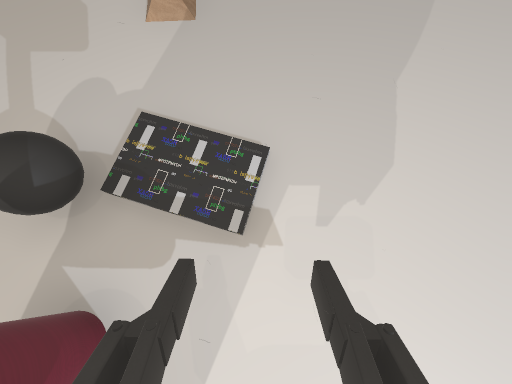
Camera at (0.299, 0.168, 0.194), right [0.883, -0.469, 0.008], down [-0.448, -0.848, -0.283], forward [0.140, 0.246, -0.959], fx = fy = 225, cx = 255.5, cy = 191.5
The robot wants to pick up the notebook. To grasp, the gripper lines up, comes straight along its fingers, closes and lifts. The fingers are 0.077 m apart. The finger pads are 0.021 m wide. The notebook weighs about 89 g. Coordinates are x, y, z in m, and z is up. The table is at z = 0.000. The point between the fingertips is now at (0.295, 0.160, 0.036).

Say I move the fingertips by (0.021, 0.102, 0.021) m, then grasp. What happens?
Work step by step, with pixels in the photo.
Open fingertips: (156, 120) and (267, 122)
Their height above the table: 0.057 m
Way in: clear.
Between the pads: nothing. They close 0.052 m short of it.
Answer: The fingers miss it, and close on air.

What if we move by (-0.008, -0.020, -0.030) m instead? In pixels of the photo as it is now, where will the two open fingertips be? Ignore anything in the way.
(207, 299) and (307, 300)

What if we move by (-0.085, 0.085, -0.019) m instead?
(58, 222) and (156, 223)
